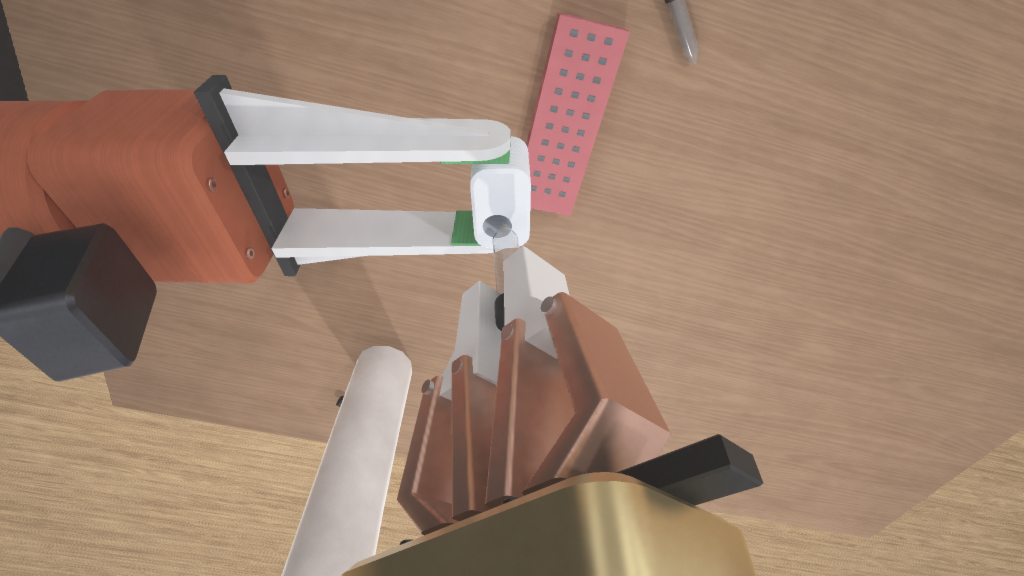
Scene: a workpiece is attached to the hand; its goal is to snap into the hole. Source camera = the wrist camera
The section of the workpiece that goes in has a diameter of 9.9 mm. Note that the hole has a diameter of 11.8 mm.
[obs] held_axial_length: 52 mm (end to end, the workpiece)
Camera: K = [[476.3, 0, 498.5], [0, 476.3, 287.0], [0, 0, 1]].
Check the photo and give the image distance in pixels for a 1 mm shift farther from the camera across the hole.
2.0

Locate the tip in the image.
(503, 226)

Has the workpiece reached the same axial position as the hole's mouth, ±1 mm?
Yes

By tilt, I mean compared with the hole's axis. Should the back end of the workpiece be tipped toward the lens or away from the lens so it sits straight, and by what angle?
Away from the lens, 3°

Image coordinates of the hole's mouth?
(497, 226)

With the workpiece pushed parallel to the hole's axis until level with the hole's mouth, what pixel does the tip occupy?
(503, 225)

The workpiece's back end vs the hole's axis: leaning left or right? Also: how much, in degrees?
Right, 3°

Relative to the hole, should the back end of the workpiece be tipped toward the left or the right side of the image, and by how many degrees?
Toward the left side, 3 degrees

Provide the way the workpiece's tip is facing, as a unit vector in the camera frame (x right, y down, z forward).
[-0.06, -0.68, 0.73]

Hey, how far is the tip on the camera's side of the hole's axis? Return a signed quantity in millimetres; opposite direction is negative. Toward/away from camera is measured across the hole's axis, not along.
0.4

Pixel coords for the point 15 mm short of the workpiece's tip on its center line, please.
(506, 249)

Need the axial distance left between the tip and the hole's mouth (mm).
0.2 mm

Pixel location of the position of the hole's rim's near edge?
(497, 214)

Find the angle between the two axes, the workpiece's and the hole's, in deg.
5°
